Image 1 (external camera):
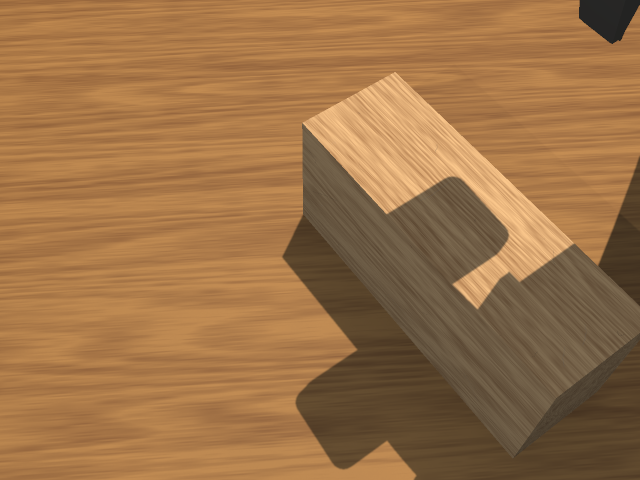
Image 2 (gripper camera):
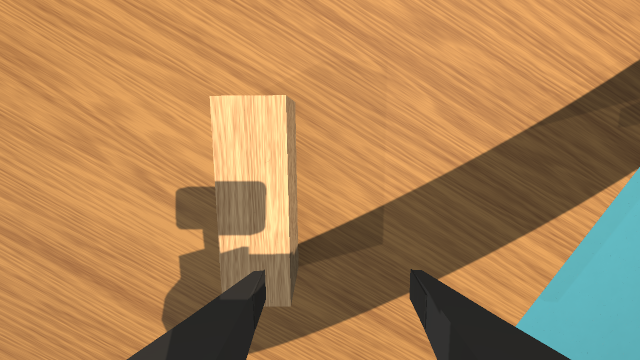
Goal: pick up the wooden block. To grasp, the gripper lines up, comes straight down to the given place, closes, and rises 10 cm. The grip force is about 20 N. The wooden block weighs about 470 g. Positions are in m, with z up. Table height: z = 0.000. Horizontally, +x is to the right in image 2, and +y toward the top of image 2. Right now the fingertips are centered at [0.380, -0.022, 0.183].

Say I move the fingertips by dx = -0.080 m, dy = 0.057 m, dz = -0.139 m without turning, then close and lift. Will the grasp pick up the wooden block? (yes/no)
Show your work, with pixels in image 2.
Open fingertips: [201, 147] and [280, 146]
Their height above the table: 0.045 m
Way in: a finger hits the wooden block at [274, 139].
Answer: no
